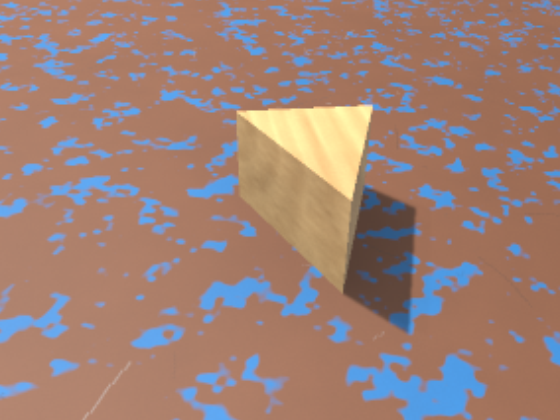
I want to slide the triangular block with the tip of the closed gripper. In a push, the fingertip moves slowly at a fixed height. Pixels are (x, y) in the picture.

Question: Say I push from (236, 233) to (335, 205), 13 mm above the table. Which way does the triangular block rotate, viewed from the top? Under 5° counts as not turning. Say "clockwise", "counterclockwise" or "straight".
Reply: counterclockwise

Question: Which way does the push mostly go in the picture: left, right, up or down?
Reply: right
